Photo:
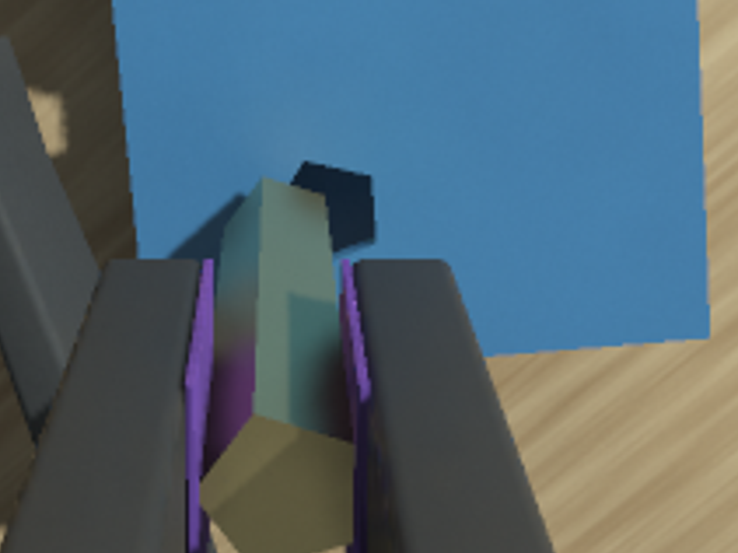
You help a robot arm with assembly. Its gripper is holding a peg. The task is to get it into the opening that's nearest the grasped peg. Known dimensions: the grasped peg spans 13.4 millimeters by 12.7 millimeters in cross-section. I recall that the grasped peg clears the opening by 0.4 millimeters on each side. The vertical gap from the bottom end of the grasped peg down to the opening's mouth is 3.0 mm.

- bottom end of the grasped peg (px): [279, 227]
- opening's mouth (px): [326, 213]
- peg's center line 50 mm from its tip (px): [280, 364]
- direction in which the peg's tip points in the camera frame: [-0.01, -0.18, 0.98]
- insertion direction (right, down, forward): [-0.01, -0.18, 0.98]
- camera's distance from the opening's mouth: 20.8 cm
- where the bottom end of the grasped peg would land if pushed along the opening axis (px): [279, 221]

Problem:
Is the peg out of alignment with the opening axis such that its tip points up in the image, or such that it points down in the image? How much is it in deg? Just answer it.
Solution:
0.0 degrees

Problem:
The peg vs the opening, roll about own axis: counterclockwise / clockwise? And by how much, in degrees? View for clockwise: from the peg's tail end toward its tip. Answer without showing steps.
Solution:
clockwise, 4.9 degrees

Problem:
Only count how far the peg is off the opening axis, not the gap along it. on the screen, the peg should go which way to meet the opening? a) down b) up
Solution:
b

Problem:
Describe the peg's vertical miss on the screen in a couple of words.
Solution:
Too far down
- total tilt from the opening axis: 0.0 degrees
